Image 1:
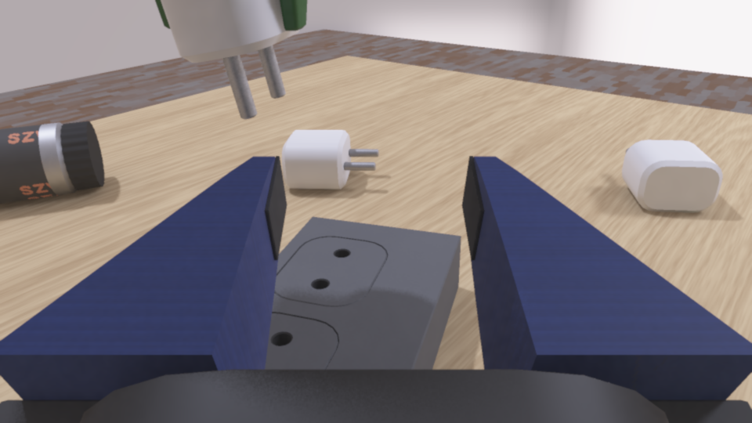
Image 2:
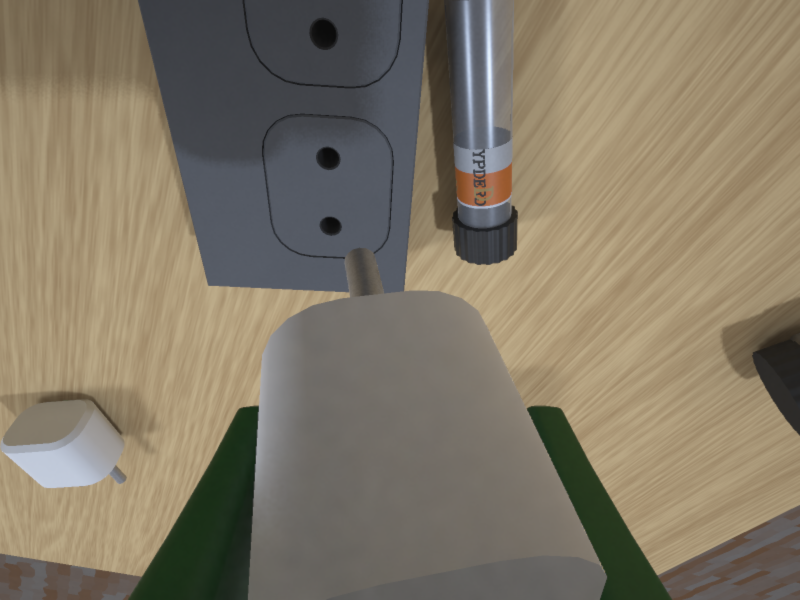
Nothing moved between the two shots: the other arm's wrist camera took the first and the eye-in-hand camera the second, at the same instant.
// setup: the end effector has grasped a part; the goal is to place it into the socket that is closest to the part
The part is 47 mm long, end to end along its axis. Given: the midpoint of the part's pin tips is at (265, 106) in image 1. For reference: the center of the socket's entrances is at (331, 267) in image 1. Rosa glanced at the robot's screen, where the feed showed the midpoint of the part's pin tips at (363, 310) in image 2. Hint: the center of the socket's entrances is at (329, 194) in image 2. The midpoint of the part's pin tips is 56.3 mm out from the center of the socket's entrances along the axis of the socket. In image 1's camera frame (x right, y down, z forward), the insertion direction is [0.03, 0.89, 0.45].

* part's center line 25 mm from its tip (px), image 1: (237, 11)
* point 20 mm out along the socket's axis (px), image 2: (319, 235)
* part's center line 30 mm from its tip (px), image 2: (397, 491)
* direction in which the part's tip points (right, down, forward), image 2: [-0.18, -0.62, 0.76]
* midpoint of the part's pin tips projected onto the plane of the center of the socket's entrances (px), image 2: (376, 159)
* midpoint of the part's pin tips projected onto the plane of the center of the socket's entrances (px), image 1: (285, 279)
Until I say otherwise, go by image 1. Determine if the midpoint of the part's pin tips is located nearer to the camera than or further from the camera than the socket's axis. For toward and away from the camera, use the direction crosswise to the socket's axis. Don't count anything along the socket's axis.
nearer
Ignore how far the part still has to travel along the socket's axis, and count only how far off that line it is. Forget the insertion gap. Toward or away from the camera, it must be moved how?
Away from the camera
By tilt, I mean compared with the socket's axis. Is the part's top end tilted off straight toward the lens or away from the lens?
Away from the lens, 4 degrees.
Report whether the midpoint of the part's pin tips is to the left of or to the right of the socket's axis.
left
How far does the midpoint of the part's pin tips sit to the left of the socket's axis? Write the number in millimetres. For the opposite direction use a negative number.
15.1
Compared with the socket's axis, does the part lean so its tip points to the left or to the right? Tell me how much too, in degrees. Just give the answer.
right, 10°
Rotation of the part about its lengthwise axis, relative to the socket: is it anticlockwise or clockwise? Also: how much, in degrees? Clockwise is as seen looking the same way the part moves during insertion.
anticlockwise, 3°
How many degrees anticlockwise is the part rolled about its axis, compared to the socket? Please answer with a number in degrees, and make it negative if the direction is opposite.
3
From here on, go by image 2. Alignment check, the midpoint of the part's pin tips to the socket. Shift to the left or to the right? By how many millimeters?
left, 10.0 mm
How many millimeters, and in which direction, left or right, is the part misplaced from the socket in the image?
10.0 mm, right
